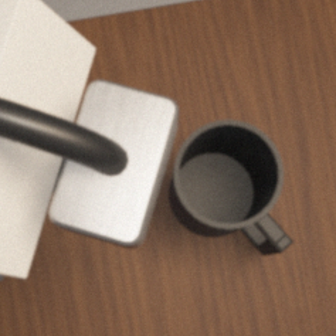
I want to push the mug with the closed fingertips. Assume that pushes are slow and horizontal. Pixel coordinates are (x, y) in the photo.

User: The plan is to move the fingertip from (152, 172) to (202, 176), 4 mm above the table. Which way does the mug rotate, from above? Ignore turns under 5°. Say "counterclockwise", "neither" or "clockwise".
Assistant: clockwise

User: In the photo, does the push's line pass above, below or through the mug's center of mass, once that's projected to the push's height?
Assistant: Above it

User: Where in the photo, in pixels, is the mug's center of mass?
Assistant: (224, 192)

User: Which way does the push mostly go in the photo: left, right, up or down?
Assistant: right
